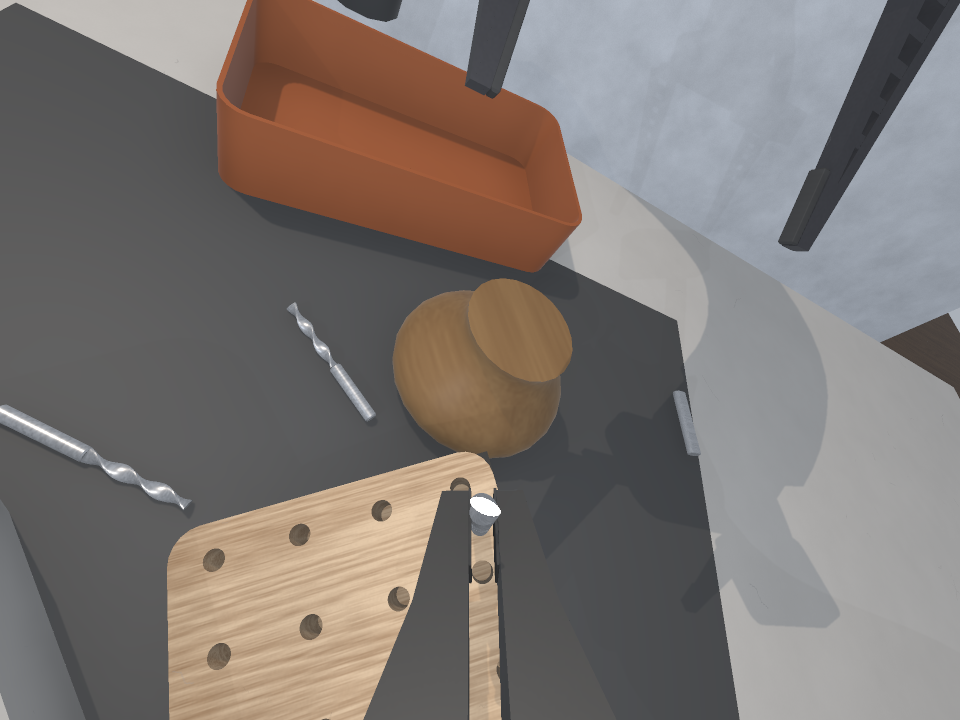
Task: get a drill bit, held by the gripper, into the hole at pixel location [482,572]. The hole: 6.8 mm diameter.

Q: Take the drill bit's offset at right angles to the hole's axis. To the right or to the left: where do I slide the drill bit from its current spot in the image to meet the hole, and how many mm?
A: To the right, 0.8 mm
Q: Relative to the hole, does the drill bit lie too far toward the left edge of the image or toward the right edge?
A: It lies too far toward the left edge.
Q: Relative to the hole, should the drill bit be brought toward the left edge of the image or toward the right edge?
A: It should be brought toward the right edge.
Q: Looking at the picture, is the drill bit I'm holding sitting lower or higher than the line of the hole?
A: higher
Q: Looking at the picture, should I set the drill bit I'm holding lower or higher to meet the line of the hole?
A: lower
